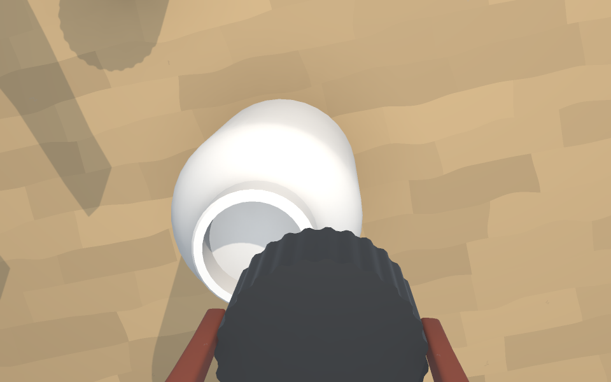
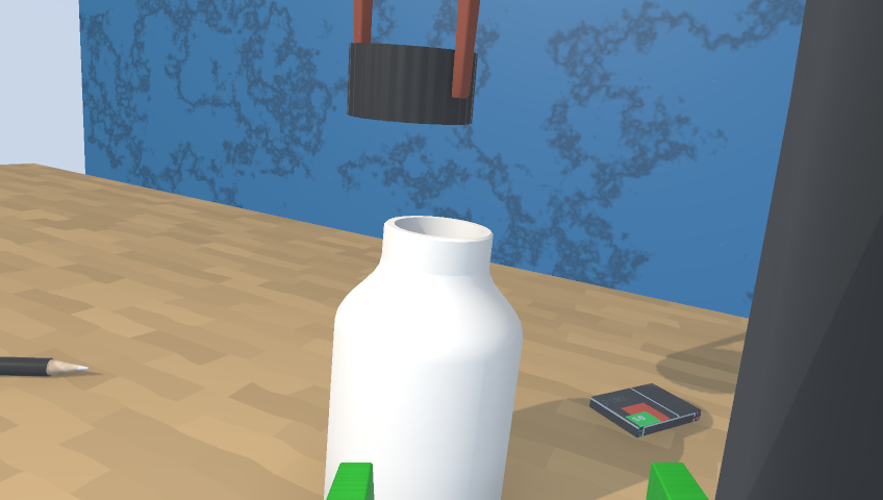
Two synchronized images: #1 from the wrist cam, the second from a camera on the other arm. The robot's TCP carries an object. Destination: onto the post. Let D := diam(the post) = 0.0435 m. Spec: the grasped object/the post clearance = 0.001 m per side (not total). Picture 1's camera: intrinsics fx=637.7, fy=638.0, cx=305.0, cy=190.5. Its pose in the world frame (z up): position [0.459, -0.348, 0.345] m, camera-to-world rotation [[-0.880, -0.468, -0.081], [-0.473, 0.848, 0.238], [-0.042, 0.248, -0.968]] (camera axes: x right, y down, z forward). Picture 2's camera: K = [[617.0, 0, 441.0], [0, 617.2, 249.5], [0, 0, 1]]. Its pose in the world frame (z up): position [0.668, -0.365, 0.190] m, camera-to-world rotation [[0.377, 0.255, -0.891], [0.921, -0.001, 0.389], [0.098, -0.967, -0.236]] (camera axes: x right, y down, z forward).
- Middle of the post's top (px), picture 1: (254, 251)
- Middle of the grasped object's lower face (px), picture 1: (322, 315)
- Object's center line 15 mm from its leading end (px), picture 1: (321, 338)
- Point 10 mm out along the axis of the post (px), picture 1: (250, 262)
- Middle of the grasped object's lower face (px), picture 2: (409, 118)
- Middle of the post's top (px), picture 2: (439, 226)
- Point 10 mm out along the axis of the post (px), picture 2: (441, 201)
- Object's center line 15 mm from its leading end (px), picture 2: (412, 80)
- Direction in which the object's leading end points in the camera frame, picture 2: [-0.07, 0.96, 0.26]
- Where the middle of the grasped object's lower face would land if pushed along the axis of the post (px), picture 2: (401, 214)
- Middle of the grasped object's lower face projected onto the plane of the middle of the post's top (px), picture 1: (324, 263)
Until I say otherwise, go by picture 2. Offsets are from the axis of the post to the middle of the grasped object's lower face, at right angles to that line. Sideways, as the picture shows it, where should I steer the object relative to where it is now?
Further right
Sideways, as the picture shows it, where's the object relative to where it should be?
Too far left
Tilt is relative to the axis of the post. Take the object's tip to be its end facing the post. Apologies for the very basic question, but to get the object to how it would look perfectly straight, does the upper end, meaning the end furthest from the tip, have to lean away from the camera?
Yes
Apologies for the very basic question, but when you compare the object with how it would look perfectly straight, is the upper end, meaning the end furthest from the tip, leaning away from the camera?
No
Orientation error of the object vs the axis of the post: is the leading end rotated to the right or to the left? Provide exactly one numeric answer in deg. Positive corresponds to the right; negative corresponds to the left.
1
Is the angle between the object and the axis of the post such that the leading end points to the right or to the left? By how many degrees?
1 degree right
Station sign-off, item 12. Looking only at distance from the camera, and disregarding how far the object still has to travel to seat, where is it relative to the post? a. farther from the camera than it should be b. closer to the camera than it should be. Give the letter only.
a
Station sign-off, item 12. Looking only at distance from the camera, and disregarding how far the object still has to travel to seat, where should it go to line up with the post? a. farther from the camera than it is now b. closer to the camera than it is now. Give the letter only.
b
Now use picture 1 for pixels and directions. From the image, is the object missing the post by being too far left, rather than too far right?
No
